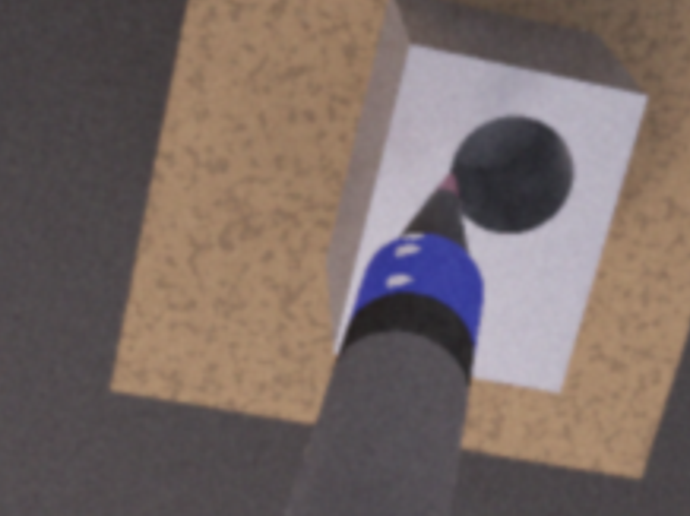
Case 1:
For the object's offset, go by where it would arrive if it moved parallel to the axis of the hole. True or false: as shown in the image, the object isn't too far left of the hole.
False
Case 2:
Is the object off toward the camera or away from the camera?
toward the camera
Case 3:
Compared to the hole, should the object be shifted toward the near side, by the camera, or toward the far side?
Toward the far side, 5 mm.
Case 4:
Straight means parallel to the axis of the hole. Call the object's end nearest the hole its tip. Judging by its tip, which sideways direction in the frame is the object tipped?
Right
